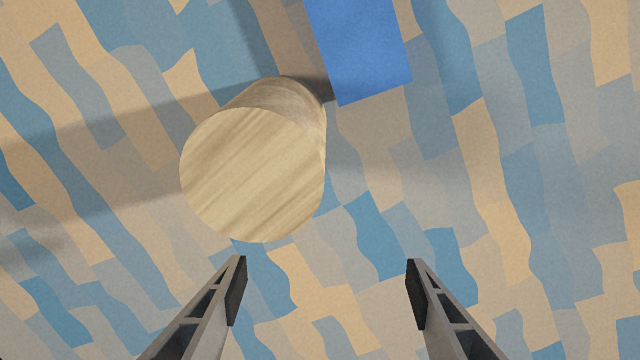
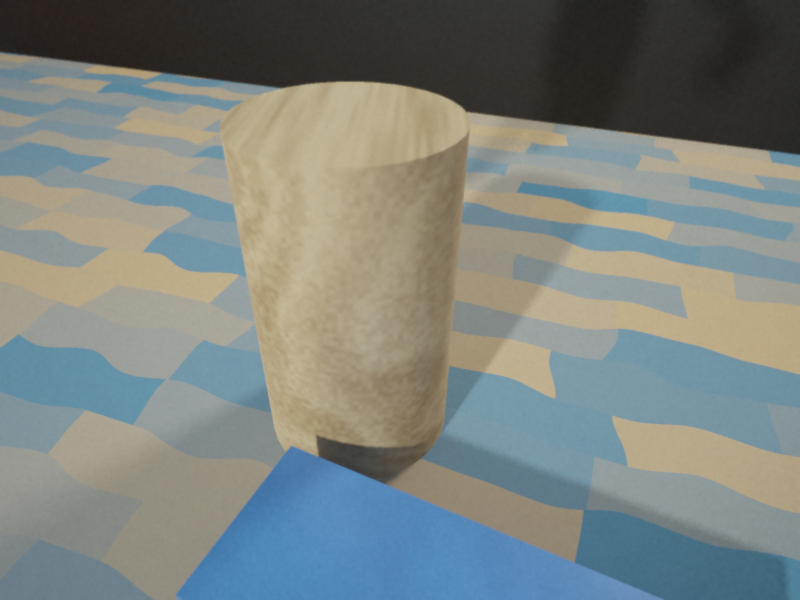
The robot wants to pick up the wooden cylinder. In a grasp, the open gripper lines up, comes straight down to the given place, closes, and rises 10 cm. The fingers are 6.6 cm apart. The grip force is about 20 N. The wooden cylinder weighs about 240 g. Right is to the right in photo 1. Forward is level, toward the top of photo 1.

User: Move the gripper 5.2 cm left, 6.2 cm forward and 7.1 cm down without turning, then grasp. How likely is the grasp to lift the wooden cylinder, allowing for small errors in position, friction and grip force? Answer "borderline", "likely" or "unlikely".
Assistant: unlikely
